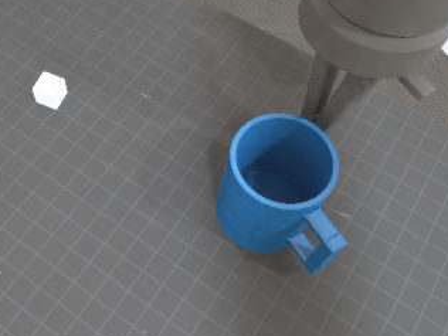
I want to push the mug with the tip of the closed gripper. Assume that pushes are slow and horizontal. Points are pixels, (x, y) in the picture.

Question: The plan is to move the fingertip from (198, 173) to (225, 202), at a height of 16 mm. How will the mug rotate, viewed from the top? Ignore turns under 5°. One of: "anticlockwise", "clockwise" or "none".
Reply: anticlockwise
